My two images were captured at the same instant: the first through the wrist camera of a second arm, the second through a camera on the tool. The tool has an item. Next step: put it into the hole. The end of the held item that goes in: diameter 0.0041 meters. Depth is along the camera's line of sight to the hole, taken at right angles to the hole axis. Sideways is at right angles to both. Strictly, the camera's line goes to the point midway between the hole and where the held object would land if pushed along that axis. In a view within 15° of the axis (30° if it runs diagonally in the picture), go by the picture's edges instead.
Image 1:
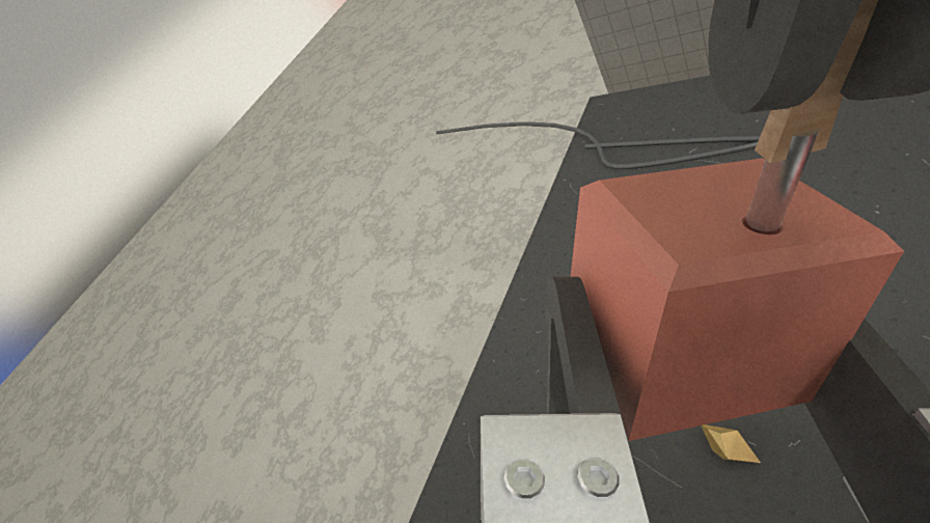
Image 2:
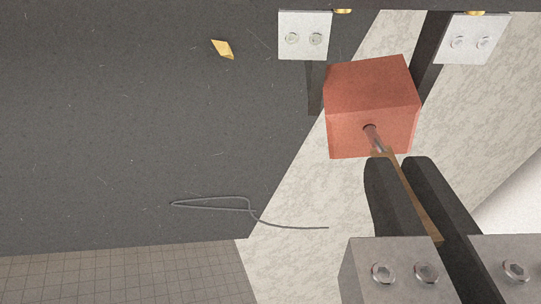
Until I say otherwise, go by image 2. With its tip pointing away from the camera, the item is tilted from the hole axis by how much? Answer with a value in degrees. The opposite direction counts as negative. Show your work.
If it were straight, the item would be seen about 49° from end-on
It's seen about 43° from end-on
Its back end leans 49 - 43 = 6° towards the camera, so its tip points away from the camera
So: 6
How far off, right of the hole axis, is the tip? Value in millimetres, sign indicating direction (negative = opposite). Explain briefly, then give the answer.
Tip at (369, 129), hole at (369, 128)
Gap along the axis ≈ 0.5 mm
Pushed straight in, it lands at (369, 128)
Its miss has a component of 0.0 px left
Scale that way ≈ 2.96 px/mm
Offset = 0.0 / 2.96 = 0.0 mm
So: 0.0
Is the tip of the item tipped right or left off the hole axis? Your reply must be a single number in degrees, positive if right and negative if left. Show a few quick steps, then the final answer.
Tip at (369, 129)
10 mm back along its center line: (378, 147)
If it were straight, that would be at (373, 151)
The difference has a component of 5.7 px right
At about 3.19 px/mm, that's 5.7 / 3.19 = 1.8 mm
Its back end leans asin(1.8 / 10) = 10° that way, so its tip points left
So: -10
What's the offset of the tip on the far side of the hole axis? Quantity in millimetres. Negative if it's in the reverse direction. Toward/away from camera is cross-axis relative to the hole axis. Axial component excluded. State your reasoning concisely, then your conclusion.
Image 2: tip at (369, 129), hole at (369, 128)
Image 1: tip at (763, 221), hole at (762, 224)
Let g be the gap along the axis, d the offset away from image 2's camera, and s the offset to the right in image 2
s ≈ 0.0 mm
In image 2 it looks 0.4 mm out along the axis: 0.75 g + 0.66 d = 0.4
In image 1 it looks 0.0 mm across the axis (right is positive): -0.82 d - 0.57 s = 0.0
Solving: g = 0.5 mm, d = 0.0 mm
So: 0.0
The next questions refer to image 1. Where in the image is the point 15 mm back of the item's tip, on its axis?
(801, 117)
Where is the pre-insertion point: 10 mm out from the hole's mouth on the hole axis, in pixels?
(789, 152)
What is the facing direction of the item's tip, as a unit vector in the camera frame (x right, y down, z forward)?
[0.16, 0.68, 0.71]
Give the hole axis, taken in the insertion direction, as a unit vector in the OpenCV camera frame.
[0.04, 0.81, 0.59]
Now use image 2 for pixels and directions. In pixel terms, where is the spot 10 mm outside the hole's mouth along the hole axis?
(373, 150)
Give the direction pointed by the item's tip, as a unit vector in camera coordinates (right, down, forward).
[-0.06, -0.66, 0.74]
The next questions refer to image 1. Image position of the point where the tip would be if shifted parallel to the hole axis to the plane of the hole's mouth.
(762, 224)
